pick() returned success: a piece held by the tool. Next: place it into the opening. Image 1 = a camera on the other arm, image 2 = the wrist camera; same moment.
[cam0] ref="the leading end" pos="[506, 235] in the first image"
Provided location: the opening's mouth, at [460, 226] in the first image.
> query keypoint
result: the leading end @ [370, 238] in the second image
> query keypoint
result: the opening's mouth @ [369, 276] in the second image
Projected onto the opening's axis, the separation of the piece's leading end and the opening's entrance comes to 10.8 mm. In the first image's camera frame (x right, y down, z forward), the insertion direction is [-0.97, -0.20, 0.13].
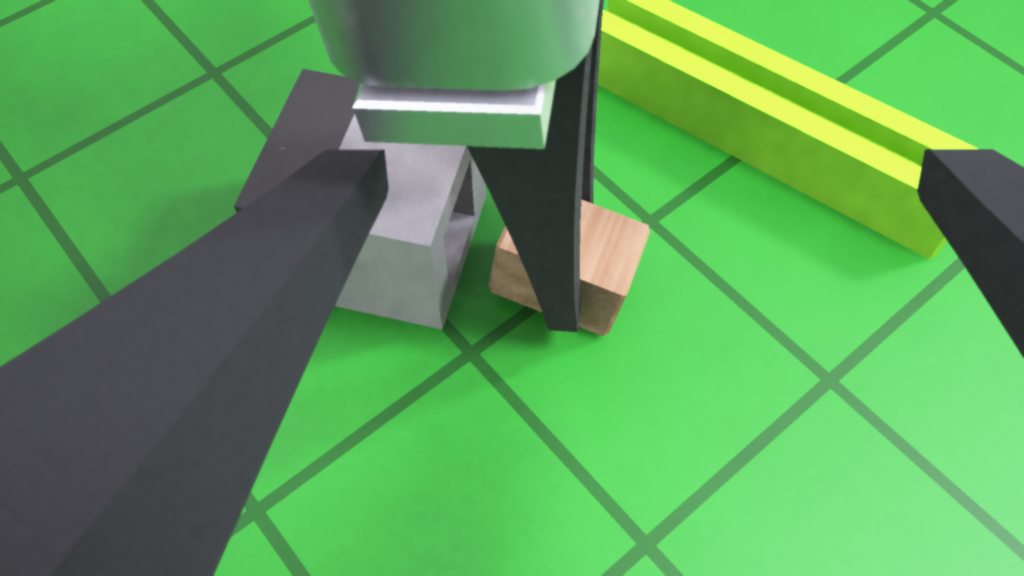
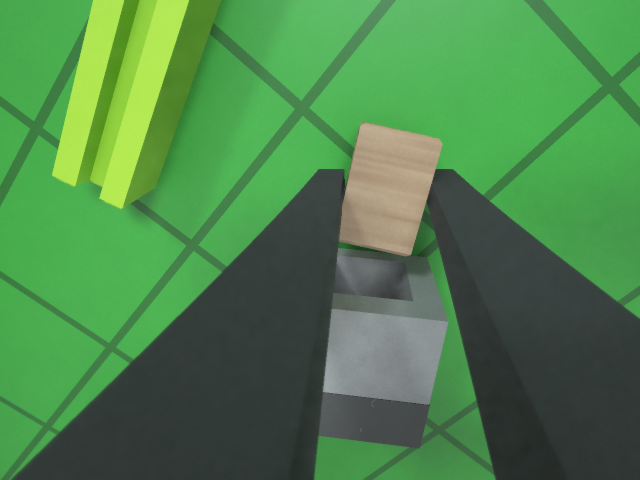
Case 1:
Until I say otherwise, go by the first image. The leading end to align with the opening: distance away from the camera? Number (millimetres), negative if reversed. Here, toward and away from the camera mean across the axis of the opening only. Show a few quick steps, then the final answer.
The first image: leading end at [506, 235], opening at [460, 226]
The second image: leading end at [370, 238], opening at [369, 276]
Let g be the gap along the axis, d the offset away from the first image's camera, and s the offset downward in the first image
s ≈ 0.0 mm
In the first image it looks 11.0 mm out along the axis: 0.98 g + 0.2 d = 11.0
In the second image it looks -1.2 mm across the axis (right is positive): -0.62 d + 0.78 s = -1.2
Solving: g = 10.8 mm, d = 1.9 mm
Answer: -1.9
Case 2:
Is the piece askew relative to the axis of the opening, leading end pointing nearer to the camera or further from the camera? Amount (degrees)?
nearer, 2°
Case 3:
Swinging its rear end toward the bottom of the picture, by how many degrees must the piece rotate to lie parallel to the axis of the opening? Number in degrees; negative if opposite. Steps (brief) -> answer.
Leading end at [506, 235]
30 mm back along its center line: [628, 282]
If it were straight, that would be at [634, 261]
The difference has a component of 22.2 px toward the bottom of the picture
At about 4.39 px/mm, that's 22.2 / 4.39 = 5.1 mm
Its rear end leans asin(5.1 / 30) = 10° that way, so its leading end points toward the top of the picture
Answer: -10
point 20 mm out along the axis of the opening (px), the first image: [544, 243]
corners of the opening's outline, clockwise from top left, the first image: [470, 159], [474, 216], [449, 290], [443, 237]
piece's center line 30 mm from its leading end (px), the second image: [398, 130]
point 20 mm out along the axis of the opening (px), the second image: [378, 210]
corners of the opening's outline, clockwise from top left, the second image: [333, 254], [404, 262], [413, 301], [328, 292]
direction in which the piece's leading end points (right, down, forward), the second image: [-0.20, 0.94, 0.28]
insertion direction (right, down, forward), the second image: [-0.08, 0.92, 0.39]
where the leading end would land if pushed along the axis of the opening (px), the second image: [366, 273]
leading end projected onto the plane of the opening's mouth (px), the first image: [461, 226]
